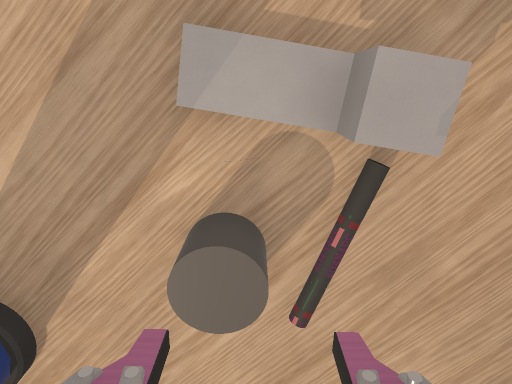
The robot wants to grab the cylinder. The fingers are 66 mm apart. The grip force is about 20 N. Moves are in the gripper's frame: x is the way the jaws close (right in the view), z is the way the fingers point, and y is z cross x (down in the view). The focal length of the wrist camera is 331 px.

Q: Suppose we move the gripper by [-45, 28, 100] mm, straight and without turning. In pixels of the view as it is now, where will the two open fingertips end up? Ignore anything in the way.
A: [144, 268] and [236, 269]

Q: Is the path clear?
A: No.
